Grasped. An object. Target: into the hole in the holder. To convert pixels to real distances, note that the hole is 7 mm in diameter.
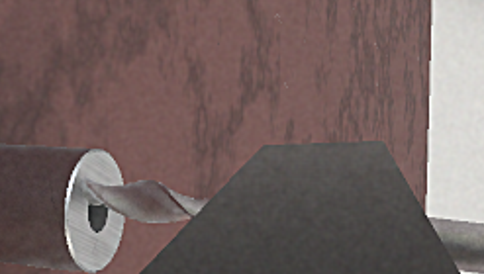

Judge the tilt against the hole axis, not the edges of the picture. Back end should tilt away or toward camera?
away

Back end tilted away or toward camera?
toward

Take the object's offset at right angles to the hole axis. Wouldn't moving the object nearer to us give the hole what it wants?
No

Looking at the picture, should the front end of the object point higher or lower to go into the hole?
lower

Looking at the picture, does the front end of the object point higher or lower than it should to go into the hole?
higher

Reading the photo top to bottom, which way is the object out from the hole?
Toward the top

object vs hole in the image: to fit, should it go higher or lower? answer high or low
low

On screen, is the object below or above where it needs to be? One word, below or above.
above
